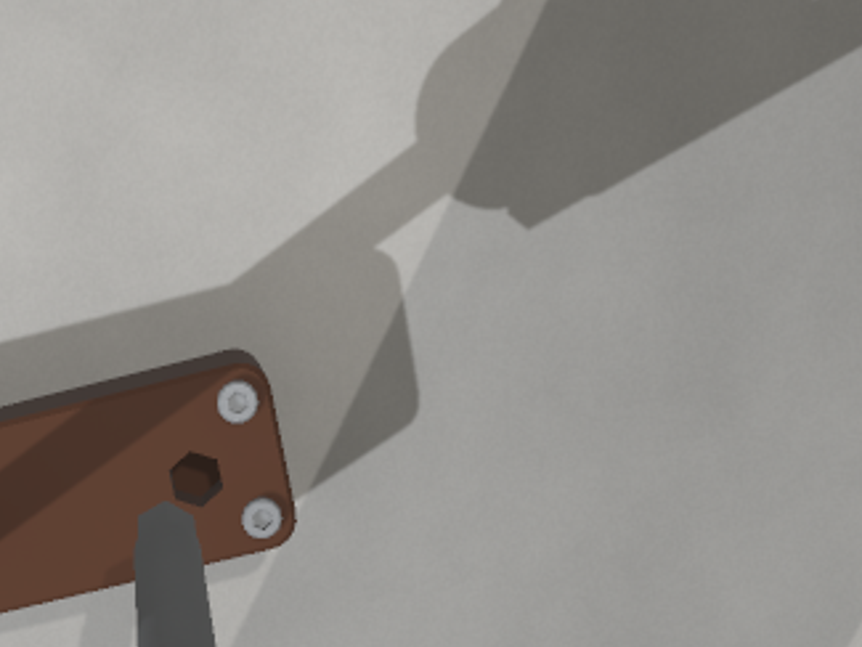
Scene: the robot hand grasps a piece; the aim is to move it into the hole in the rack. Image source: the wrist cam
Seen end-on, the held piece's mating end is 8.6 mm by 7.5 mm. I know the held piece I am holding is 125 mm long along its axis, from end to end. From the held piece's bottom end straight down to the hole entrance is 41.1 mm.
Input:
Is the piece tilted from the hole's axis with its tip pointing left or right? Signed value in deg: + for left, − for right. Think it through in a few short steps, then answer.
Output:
Tip at (165, 531)
30 mm back along its center line: (172, 604)
If it were straight, that would be at (164, 578)
The difference has a component of 8.0 px right
At about 8.51 px/mm, that's 8.0 / 8.51 = 0.9 mm
Its tail end leans asin(0.9 / 30) = 2° that way, so its tip points left
=> 2
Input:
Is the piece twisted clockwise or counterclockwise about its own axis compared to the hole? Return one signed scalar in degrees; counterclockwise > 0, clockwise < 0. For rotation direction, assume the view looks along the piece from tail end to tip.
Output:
-14
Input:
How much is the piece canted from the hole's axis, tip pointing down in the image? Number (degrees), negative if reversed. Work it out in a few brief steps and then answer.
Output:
Tip at (165, 531)
30 mm back along its center line: (172, 604)
If it were straight, that would be at (164, 578)
The difference has a component of 26.5 px down in the image
At about 8.47 px/mm, that's 26.5 / 8.47 = 3.1 mm
Its tail end leans asin(3.1 / 30) = 6° that way, so its tip points up in the image
=> -6
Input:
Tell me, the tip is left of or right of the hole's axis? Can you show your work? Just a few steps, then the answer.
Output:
Tip at (165, 531), hole at (196, 479)
Gap along the axis ≈ 41.1 mm
Pushed straight in, it lands at (166, 482)
Its miss has a component of 29.6 px left
Scale that way ≈ 6.34 px/mm
Offset = 29.6 / 6.34 = 4.7 mm
=> left
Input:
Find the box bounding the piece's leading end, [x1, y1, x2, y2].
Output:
[141, 505, 189, 556]
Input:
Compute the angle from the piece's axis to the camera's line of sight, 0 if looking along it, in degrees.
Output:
16
